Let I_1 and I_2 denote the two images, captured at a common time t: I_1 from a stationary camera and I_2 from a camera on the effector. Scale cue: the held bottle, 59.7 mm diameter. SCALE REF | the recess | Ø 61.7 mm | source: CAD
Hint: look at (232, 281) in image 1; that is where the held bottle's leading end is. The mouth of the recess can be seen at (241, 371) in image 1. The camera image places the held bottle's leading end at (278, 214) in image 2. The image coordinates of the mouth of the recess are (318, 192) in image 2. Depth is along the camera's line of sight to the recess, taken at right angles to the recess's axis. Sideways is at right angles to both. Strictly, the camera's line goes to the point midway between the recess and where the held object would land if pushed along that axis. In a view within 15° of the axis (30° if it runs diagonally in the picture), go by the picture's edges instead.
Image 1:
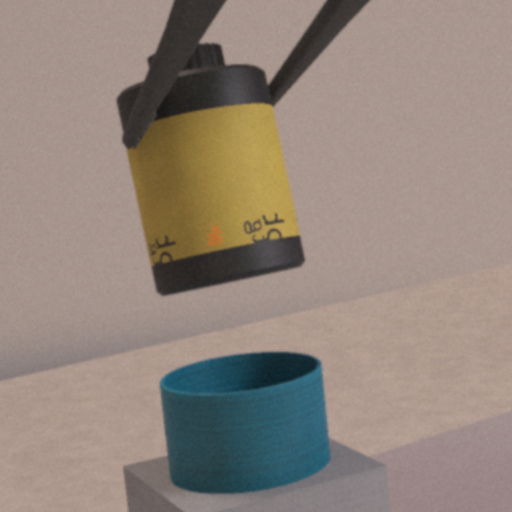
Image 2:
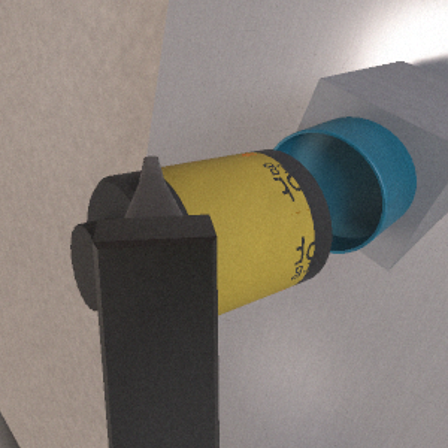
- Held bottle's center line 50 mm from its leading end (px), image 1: (206, 158)
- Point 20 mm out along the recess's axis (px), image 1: (236, 323)
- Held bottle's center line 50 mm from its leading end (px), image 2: (188, 238)
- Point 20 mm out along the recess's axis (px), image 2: (297, 203)
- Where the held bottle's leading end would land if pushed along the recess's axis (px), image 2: (319, 191)
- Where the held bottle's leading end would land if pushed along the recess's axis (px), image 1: (242, 371)

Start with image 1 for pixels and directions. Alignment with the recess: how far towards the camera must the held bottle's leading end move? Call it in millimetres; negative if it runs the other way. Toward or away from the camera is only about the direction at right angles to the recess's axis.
0.0

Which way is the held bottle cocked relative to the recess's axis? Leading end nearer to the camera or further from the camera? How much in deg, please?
Nearer, 10°

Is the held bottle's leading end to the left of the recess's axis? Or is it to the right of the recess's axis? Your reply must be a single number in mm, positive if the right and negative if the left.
0.4

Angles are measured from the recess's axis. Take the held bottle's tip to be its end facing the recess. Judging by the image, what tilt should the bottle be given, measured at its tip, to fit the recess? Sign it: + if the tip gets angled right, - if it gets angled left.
-6°
